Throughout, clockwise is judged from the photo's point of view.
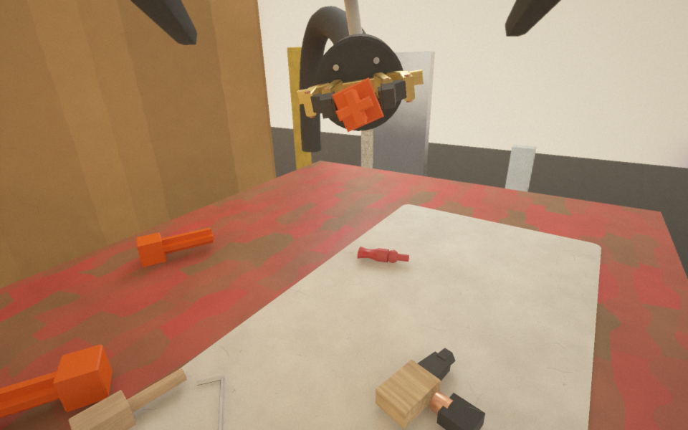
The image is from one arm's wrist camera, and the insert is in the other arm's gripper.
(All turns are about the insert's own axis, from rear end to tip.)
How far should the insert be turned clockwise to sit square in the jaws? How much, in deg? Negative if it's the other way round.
15

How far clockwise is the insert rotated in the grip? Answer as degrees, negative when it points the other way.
-15
